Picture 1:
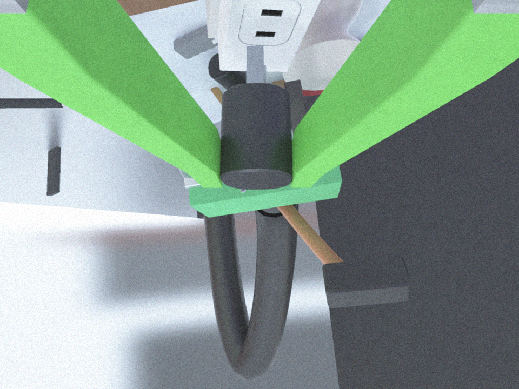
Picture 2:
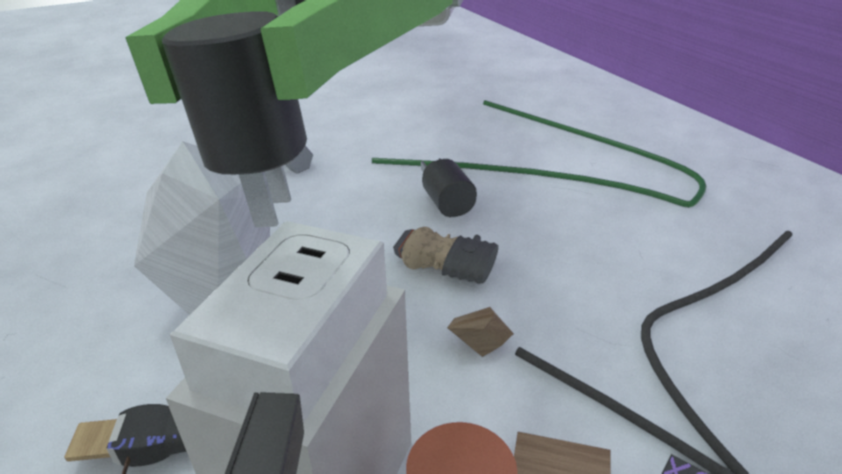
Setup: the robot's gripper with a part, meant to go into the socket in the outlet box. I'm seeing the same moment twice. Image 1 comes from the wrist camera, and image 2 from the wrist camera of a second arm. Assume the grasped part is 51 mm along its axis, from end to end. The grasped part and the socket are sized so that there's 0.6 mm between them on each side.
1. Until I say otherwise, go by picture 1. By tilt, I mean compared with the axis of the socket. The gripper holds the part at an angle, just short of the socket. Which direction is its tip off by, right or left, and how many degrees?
Right, 5 degrees

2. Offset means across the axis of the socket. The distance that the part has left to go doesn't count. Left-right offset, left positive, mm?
6.0 mm

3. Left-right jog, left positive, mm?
-6.0 mm

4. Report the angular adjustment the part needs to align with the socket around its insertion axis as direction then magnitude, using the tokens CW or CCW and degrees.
CW 16

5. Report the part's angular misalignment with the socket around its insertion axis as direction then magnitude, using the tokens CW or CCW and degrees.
CCW 16

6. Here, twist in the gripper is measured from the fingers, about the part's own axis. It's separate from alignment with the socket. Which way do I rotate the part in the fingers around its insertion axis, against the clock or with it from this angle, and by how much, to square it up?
With the clock, 5°

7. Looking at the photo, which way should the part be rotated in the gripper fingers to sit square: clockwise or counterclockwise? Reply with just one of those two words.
clockwise

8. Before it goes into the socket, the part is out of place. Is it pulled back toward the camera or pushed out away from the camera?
Pulled back
